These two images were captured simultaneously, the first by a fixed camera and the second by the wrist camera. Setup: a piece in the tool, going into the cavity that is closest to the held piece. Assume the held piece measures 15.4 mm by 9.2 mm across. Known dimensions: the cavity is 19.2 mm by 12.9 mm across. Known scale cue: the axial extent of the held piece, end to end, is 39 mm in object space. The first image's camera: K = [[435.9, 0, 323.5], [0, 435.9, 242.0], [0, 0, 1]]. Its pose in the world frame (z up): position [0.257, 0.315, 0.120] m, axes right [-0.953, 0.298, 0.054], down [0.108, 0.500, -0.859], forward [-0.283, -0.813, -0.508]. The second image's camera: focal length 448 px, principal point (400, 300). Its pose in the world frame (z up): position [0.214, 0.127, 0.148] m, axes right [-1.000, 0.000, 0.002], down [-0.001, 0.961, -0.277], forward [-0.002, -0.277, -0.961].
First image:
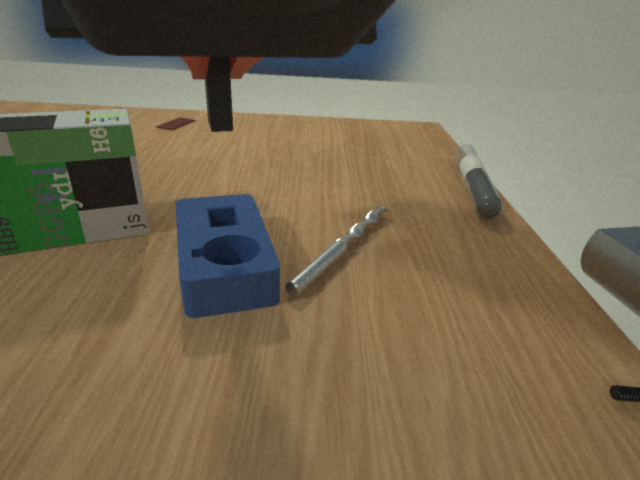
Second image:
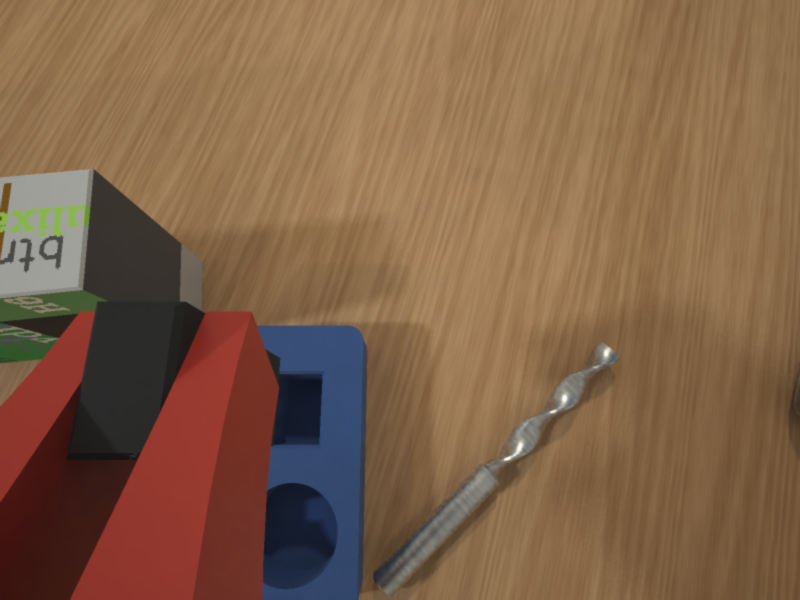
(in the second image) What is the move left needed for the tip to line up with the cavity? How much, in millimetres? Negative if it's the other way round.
1.5

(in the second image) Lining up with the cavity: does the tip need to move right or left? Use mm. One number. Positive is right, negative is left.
-1.5

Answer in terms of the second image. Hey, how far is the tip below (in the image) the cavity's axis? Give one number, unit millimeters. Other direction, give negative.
0.5

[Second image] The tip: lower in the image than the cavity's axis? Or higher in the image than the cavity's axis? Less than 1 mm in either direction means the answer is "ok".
ok
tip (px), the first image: (220, 126)
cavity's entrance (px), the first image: (223, 216)
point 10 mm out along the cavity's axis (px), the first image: (221, 197)
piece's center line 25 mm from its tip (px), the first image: (216, 65)
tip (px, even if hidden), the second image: (253, 400)
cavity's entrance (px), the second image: (297, 408)
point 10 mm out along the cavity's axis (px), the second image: (288, 407)
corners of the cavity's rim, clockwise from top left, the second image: (276, 373), (322, 373), (318, 445), (270, 445)
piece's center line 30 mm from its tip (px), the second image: (172, 385)
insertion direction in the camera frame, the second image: [0.00, 0.28, 0.96]
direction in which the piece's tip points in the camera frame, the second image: [0.00, 0.28, 0.96]
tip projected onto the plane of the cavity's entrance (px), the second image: (302, 410)
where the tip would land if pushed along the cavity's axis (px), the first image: (226, 216)

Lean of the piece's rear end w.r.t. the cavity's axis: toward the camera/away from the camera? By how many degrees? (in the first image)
0°
